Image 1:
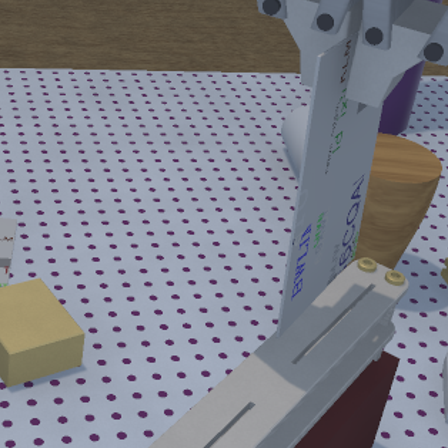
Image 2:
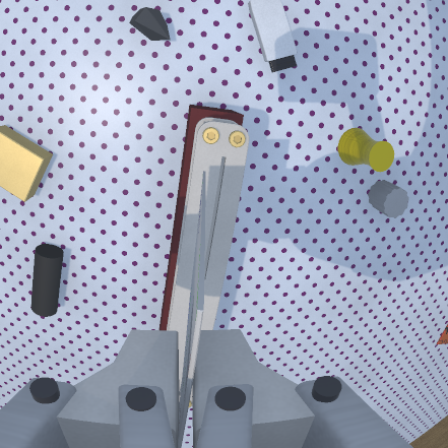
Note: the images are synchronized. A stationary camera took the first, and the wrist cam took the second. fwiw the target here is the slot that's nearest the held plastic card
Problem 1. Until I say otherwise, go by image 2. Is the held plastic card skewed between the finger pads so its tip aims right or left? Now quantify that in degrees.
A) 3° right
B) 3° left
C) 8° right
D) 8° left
A
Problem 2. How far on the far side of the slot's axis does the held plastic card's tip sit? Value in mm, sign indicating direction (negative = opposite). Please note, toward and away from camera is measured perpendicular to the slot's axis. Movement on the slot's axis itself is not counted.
2
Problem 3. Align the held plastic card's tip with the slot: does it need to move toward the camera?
yes
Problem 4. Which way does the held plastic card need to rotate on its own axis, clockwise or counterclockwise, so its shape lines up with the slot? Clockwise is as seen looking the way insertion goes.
clockwise
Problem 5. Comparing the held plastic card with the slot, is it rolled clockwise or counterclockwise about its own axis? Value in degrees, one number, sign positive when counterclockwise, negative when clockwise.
3
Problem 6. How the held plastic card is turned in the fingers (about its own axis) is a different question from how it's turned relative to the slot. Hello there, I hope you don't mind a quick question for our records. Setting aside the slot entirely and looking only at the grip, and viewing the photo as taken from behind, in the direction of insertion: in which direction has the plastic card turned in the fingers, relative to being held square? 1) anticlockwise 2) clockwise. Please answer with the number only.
2
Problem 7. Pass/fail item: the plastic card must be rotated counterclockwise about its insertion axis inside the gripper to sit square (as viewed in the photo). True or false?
True
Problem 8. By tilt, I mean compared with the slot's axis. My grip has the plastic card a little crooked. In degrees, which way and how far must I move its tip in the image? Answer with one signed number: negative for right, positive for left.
4°
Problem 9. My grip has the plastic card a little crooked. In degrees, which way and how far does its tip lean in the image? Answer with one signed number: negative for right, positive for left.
-4°
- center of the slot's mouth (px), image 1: (336, 321)
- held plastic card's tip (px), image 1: (317, 295)
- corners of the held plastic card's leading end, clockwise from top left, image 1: (350, 259), (352, 260), (280, 336), (277, 335)
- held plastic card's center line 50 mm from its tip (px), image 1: (342, 149)
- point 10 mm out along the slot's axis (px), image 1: (343, 295)
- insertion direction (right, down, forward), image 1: [-0.12, 0.86, 0.50]
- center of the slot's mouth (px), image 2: (213, 222)
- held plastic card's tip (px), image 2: (197, 238)
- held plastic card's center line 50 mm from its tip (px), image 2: (192, 314)
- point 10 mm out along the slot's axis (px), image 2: (215, 231)
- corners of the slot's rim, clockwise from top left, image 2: (221, 158), (225, 158), (205, 278), (201, 278)
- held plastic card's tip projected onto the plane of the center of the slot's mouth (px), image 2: (196, 229)
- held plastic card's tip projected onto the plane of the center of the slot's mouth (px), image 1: (311, 318)
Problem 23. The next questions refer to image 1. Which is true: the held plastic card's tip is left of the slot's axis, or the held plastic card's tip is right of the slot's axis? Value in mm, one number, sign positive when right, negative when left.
-7
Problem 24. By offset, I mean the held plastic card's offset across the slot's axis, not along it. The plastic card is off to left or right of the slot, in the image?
Left
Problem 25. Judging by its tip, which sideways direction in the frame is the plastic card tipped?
Right
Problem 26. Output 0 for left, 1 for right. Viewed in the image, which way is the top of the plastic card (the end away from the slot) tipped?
0
